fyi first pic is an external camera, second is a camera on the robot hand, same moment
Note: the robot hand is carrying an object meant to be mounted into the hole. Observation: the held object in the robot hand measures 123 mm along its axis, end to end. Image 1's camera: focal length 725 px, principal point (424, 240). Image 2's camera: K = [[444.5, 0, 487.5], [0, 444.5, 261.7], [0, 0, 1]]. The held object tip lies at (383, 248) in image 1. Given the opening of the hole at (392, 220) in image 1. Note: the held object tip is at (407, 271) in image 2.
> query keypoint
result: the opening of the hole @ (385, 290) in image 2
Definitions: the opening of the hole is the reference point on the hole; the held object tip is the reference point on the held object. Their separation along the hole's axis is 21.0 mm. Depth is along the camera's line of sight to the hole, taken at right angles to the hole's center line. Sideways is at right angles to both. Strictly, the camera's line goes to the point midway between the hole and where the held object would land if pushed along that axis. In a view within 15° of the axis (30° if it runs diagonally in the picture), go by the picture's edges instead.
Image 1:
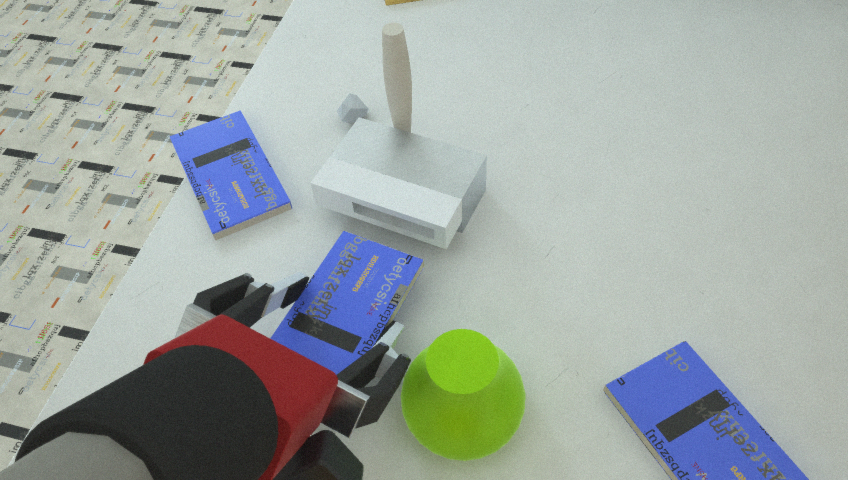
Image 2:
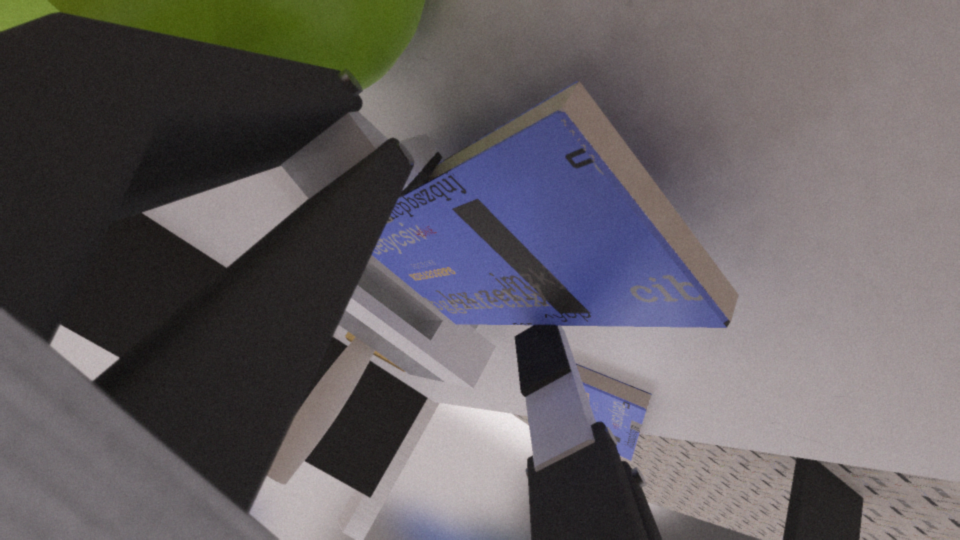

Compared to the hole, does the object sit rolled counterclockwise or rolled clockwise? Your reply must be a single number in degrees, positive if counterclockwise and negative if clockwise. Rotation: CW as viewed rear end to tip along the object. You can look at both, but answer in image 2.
-0.7

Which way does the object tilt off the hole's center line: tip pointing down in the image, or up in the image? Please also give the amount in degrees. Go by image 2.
0.3° up

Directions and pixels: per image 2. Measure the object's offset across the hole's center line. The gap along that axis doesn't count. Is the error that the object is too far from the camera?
Yes

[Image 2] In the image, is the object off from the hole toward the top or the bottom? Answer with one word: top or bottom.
top

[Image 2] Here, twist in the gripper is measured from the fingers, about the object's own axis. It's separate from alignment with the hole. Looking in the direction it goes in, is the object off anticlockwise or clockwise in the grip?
anticlockwise

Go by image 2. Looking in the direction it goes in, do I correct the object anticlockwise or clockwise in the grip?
clockwise
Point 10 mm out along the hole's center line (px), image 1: (386, 230)
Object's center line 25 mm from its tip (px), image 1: (367, 274)
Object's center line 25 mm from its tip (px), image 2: (435, 265)
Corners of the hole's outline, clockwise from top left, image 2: (334, 233), (443, 320), (430, 340), (317, 254)
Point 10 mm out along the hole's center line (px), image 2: (393, 288)
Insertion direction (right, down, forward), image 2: [-0.57, 0.11, 0.81]
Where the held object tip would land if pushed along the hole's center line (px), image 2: (388, 275)
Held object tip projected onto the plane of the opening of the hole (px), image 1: (396, 227)
